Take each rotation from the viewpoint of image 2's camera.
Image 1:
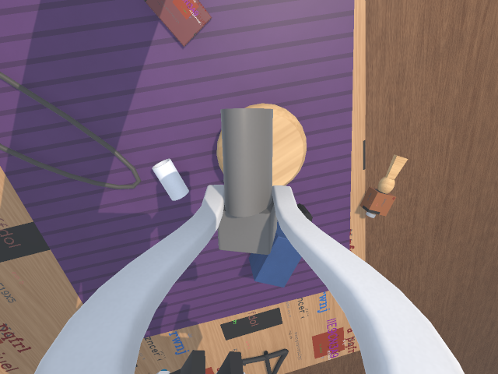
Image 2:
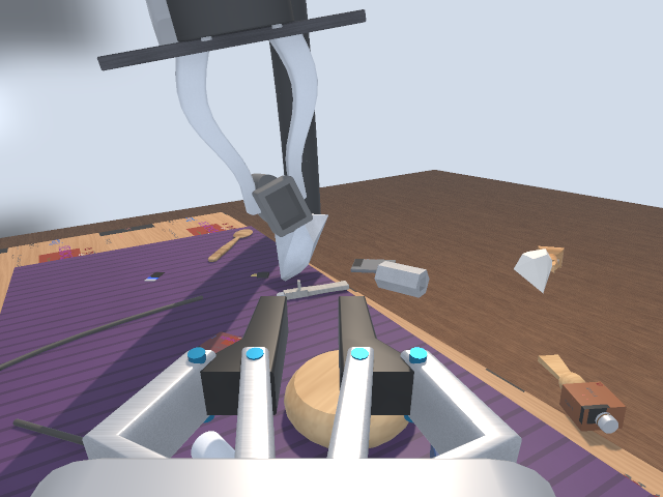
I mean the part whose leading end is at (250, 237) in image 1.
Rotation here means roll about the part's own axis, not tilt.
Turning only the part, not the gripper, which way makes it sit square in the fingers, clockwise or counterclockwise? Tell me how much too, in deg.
clockwise, 13 degrees
